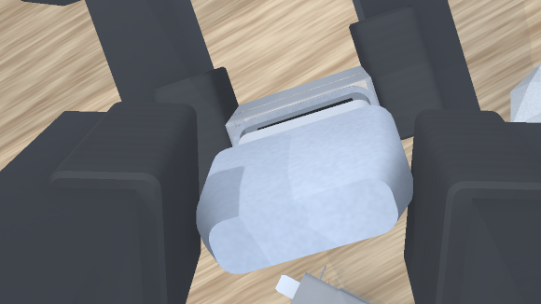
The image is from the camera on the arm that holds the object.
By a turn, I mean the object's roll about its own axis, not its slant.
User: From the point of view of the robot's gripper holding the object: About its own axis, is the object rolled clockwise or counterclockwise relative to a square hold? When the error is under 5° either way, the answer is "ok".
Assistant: Counterclockwise
